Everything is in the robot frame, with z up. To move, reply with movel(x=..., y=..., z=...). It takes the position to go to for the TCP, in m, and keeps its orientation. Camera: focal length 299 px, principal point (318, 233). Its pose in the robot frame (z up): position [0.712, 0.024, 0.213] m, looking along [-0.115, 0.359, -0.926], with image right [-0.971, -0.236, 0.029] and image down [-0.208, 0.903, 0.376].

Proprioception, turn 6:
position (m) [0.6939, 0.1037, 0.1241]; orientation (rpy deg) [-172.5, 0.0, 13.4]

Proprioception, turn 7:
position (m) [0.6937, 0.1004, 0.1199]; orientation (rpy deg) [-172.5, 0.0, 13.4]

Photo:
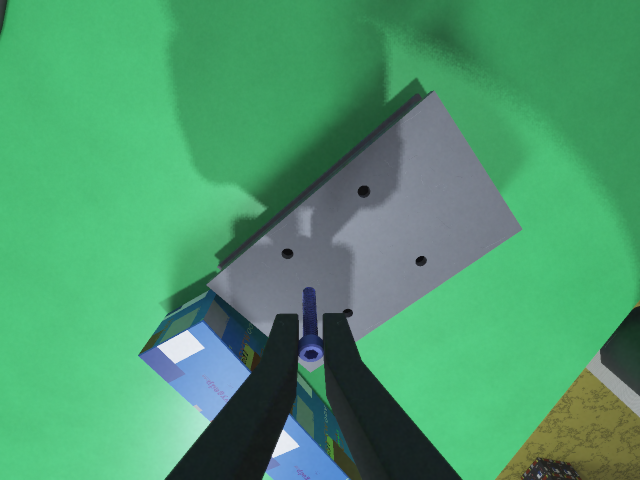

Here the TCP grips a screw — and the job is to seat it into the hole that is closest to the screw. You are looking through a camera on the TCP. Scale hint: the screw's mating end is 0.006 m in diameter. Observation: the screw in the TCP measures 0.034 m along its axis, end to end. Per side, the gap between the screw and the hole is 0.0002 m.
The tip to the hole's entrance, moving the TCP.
movel(x=0.7062, y=0.0972, z=0.0928)
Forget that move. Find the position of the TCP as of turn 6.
[0.6939, 0.1037, 0.1241]
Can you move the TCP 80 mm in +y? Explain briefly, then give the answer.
Now at [0.6937, 0.1004, 0.1199]
Move by [0.0000, 0.0800, 0.0000]
x: 0.6937 + 0.0000 = 0.6937
y: 0.1004 + 0.0800 = 0.1804
z: 0.1199 + 0.0000 = 0.1199
=> movel(x=0.6937, y=0.1804, z=0.1199)
